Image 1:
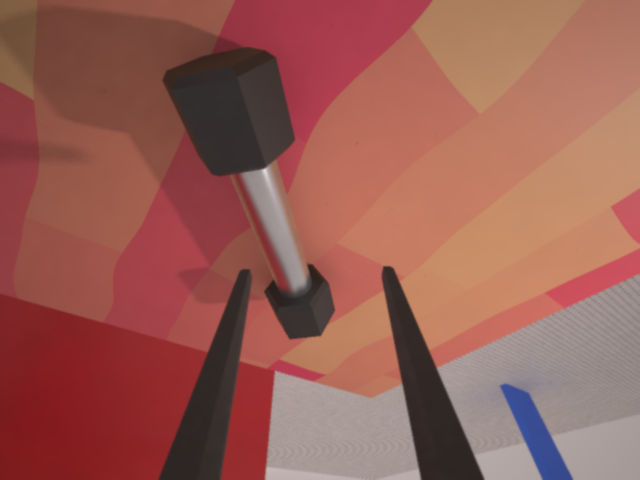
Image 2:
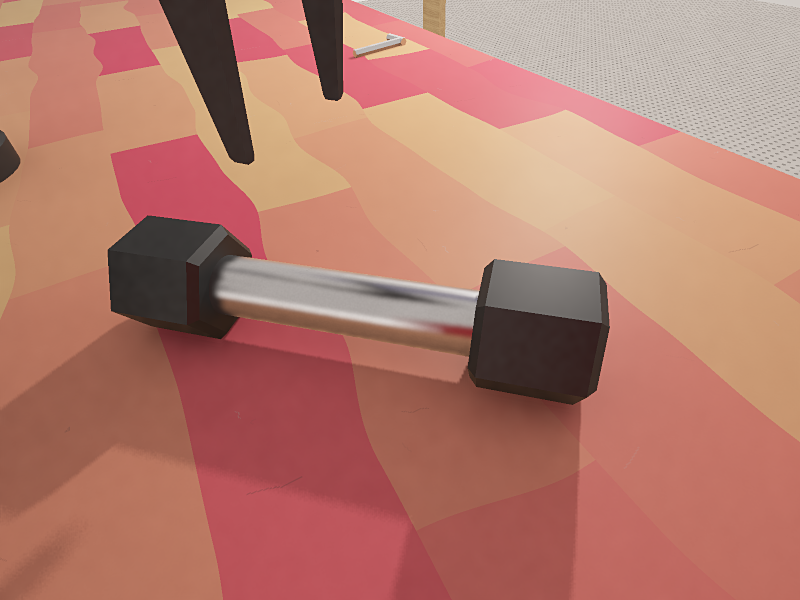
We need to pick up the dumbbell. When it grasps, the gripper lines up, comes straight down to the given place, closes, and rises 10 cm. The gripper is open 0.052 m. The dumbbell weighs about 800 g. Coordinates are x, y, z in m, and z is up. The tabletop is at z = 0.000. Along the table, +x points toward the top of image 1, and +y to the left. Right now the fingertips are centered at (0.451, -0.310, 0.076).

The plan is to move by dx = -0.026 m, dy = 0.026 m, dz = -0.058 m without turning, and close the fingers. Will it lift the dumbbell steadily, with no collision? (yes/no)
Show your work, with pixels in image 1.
Open fingertips: (228, 228) and (315, 227)
Their height above the table: 0.017 m
Way in: clear.
The fingers overlap it by 0.015 m from their tips.
Width at the pads: 0.025 m
Once gripped, the pads press on it about 10° from head-on.
Weight: about 800 g
Center of mass: (276, 231), 0.001 m horizontally from the middle of where it's gripped
The pads can hold that.
Answer: yes

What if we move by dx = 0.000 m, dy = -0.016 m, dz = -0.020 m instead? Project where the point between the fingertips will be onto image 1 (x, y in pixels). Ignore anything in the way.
(352, 238)

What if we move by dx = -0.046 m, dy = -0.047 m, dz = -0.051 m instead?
(390, 259)

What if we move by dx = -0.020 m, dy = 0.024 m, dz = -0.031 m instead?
(269, 254)

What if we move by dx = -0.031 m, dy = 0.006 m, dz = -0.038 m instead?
(304, 257)
